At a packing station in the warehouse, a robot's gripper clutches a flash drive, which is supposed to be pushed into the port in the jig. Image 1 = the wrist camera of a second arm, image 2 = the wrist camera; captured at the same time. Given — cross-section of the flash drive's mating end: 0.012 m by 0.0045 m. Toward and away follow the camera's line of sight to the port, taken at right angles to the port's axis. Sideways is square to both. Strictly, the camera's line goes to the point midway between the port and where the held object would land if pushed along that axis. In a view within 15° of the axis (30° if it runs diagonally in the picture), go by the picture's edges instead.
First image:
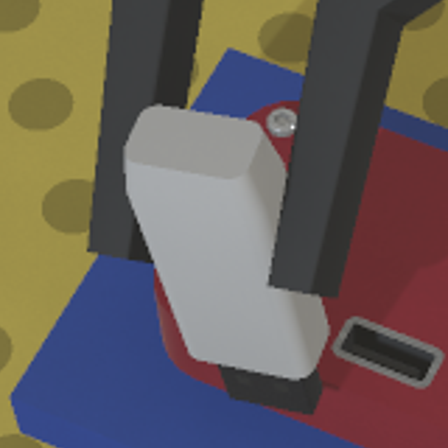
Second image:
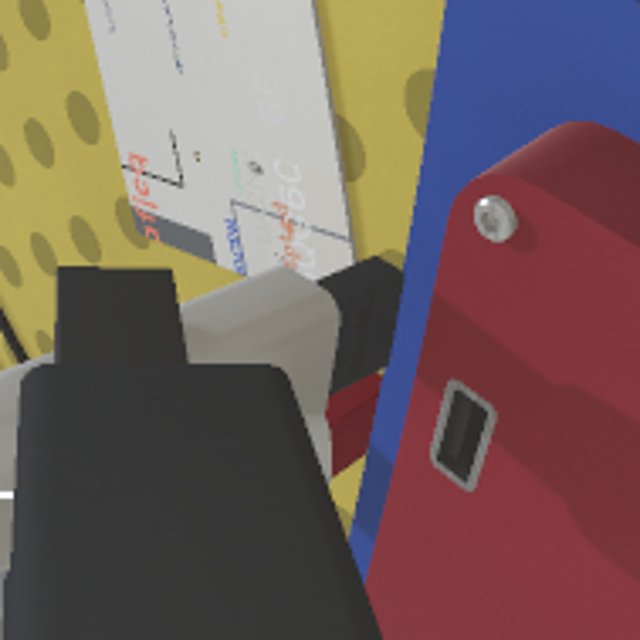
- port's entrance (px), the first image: [387, 352]
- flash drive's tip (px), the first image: [276, 394]
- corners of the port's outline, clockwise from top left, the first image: [354, 322], [436, 355], [422, 382], [339, 349]
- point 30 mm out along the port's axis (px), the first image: [390, 213]
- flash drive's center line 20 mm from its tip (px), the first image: [246, 303]
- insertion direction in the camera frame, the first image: [0.01, 0.40, 0.92]
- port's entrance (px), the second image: [461, 436]
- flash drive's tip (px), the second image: [383, 310]
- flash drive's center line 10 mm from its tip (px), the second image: [315, 342]
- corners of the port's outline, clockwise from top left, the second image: [455, 386], [489, 411], [467, 484], [436, 460]
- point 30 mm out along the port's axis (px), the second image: [250, 592]
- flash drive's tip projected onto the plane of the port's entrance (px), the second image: [389, 306]
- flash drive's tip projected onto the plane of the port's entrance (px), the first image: [276, 398]
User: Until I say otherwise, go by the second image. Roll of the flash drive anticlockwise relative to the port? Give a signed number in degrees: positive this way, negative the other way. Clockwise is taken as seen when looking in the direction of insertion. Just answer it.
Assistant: 7
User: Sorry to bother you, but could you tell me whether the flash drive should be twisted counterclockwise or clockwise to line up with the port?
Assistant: Clockwise
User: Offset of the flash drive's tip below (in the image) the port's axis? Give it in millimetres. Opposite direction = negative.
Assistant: -16.0
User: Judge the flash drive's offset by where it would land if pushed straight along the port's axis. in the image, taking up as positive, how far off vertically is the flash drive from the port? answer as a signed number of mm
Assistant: +16.0 mm
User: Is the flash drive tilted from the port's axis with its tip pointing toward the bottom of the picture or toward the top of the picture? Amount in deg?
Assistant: down, 5°
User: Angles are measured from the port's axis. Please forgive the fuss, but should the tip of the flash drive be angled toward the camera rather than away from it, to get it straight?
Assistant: Yes
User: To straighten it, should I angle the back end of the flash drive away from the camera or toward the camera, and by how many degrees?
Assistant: Away from the camera, 7 degrees
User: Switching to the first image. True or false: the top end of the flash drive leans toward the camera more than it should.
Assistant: False
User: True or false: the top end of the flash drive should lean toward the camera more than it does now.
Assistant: True
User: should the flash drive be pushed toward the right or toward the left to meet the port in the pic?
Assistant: toward the right
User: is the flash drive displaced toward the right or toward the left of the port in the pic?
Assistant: toward the left
